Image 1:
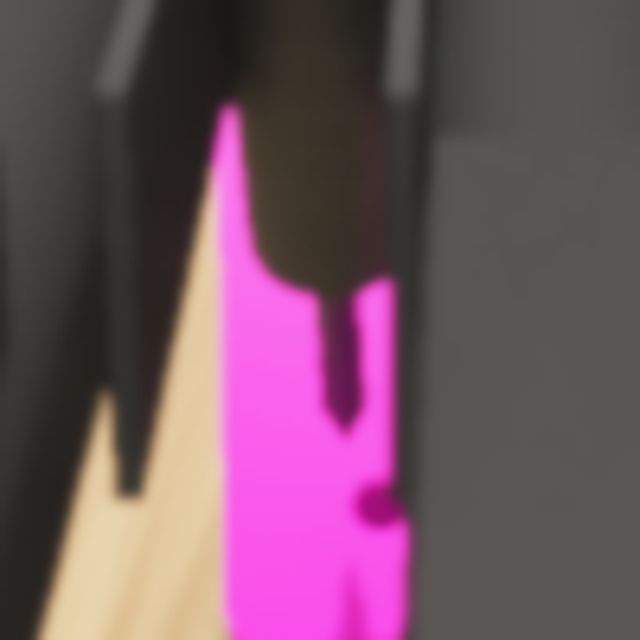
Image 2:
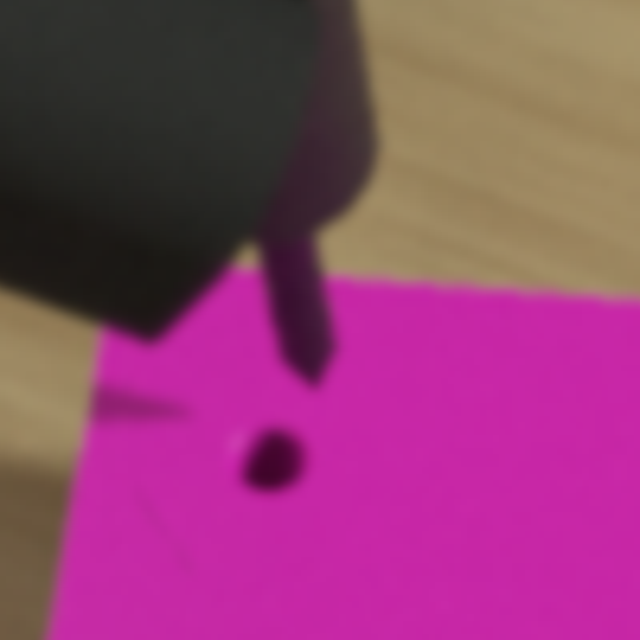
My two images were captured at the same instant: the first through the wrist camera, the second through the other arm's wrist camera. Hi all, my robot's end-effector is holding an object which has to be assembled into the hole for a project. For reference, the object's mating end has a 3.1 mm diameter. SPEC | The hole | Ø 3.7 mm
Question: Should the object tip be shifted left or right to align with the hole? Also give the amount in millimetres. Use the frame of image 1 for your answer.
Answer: 2.0 mm right
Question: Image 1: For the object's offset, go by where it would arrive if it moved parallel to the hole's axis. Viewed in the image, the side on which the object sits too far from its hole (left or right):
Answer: Left
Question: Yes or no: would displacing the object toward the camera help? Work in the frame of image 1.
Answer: Yes
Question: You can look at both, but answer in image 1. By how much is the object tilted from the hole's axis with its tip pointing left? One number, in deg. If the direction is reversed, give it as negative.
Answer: 0
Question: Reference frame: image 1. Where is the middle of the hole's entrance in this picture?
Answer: (380, 504)
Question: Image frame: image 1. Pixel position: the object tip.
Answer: (346, 438)
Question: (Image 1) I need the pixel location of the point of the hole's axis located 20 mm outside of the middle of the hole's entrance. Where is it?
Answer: (371, 346)
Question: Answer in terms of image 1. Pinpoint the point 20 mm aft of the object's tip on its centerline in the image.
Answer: (335, 273)
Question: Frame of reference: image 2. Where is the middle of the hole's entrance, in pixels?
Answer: (269, 458)
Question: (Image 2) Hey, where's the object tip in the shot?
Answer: (315, 387)
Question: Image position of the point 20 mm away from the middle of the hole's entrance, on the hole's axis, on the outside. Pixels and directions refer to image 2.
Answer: (228, 278)
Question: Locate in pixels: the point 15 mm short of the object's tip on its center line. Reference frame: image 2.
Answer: (287, 249)
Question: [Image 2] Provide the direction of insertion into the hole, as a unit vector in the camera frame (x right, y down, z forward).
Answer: [0.03, 0.47, 0.88]
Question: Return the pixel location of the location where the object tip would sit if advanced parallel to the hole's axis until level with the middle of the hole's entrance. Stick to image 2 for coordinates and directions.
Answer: (323, 427)
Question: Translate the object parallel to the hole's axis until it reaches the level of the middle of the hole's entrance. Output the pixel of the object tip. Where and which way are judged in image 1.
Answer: (349, 473)
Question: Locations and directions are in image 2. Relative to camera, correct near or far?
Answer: Near
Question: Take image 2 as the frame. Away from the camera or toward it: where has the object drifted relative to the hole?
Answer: Away from it
